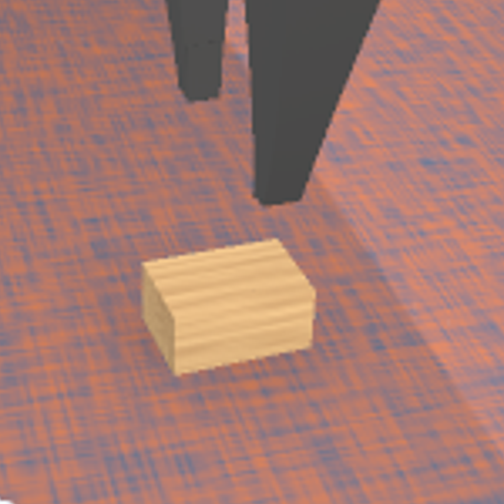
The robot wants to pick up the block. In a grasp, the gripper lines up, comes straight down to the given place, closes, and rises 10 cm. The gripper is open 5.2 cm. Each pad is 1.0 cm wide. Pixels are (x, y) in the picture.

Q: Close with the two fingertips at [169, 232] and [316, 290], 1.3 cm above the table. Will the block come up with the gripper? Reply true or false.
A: false
